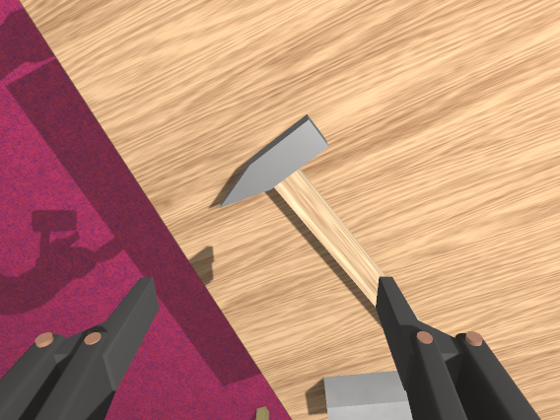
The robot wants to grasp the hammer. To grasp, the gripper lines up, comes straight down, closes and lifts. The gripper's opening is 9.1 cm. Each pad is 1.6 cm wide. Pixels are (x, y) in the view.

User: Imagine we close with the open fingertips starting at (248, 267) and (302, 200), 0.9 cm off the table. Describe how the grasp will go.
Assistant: A finger hits the hammer on the way in.
